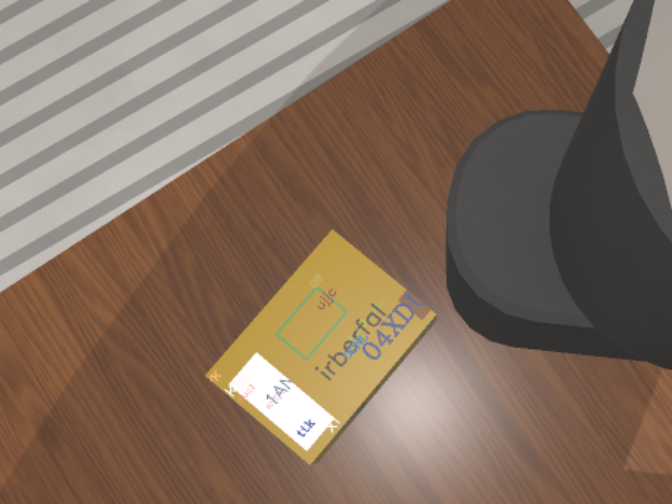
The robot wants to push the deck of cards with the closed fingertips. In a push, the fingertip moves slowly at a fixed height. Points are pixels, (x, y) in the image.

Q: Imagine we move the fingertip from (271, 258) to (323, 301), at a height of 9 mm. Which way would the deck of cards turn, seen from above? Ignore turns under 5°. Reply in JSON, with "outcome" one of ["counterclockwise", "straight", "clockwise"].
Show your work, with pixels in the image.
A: In the image, it goes mostly right.
The center of mass is at (325, 347).
The push's line passes above the center of mass.
Pushing right, above the center of mass, turns it clockwise.
Answer: {"outcome": "clockwise"}
